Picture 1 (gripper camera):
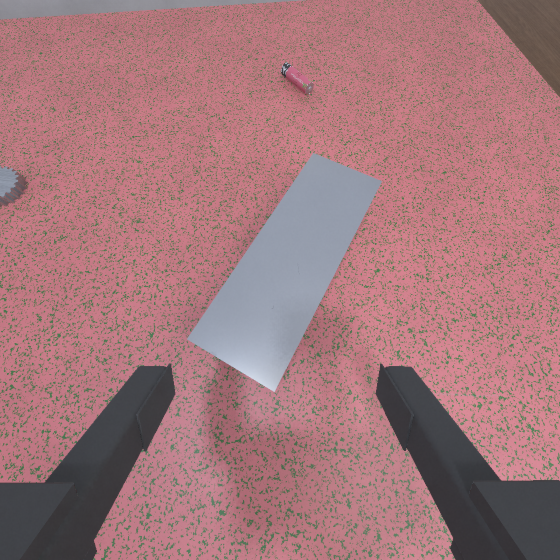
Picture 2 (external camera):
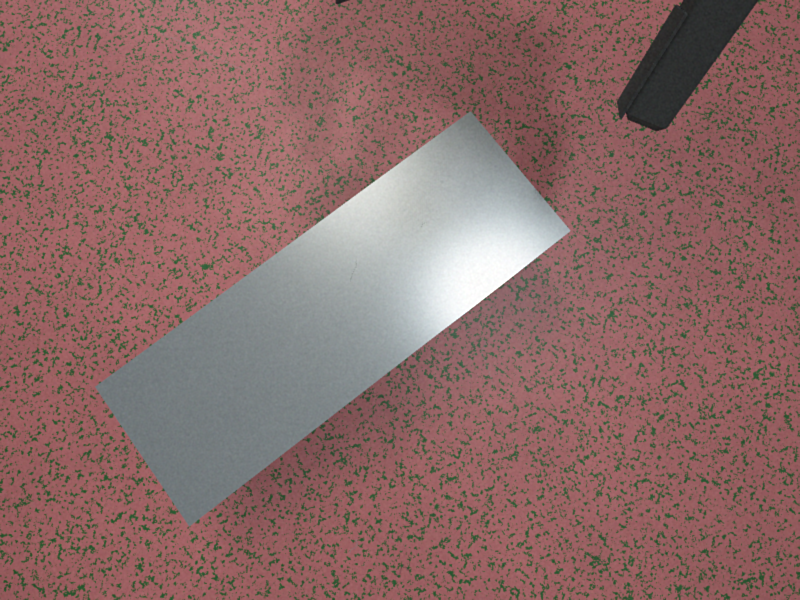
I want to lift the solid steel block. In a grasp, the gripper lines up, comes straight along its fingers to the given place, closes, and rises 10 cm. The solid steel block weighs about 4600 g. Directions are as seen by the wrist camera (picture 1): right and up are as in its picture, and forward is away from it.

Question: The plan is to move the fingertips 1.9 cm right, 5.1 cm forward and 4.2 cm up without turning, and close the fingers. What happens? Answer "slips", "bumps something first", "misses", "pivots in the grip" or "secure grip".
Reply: misses

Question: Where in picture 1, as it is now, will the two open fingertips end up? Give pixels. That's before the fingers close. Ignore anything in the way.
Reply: [235, 283] and [376, 284]
